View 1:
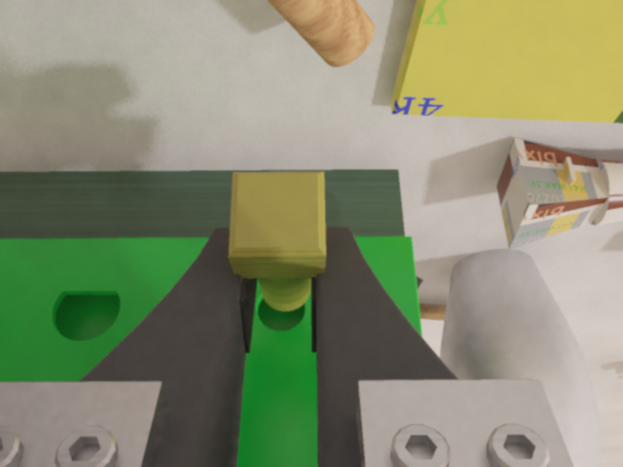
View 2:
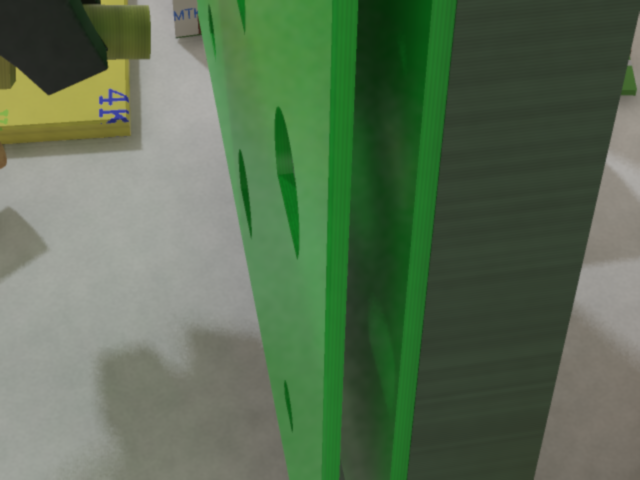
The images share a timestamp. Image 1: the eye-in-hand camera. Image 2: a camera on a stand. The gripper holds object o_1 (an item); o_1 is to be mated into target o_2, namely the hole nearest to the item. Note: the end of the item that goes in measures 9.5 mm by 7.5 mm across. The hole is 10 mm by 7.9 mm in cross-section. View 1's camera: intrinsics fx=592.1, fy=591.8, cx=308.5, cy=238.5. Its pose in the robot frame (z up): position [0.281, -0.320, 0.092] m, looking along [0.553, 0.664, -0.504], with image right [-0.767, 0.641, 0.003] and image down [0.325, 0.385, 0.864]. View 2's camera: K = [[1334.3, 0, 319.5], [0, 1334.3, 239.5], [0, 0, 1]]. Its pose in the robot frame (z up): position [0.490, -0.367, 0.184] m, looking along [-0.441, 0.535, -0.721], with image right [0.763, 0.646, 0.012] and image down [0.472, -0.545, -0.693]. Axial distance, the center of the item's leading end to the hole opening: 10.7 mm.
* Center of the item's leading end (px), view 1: (285, 286)
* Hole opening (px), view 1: (280, 307)
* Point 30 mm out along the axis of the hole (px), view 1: (272, 233)
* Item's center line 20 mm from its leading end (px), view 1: (281, 246)
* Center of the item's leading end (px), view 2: (148, 33)
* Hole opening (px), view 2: (212, 33)
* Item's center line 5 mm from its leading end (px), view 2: (119, 33)
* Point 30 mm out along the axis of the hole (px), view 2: (35, 51)
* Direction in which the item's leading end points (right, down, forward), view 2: [0.98, -0.03, 0.21]
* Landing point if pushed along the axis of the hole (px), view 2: (210, 26)
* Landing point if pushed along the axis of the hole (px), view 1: (287, 309)

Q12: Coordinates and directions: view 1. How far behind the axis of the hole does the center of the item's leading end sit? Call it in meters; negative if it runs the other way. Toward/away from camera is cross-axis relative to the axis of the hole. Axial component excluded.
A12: -0.0006

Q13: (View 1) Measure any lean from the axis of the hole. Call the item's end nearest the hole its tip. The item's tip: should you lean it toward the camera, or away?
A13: toward

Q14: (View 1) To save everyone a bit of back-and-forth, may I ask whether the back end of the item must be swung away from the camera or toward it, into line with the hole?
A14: Away

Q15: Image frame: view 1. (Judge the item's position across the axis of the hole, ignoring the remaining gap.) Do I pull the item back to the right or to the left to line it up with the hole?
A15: left

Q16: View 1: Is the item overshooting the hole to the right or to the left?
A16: right

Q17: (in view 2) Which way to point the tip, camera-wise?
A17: Toward the camera.

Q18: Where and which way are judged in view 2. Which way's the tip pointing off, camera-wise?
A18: Away from the camera.
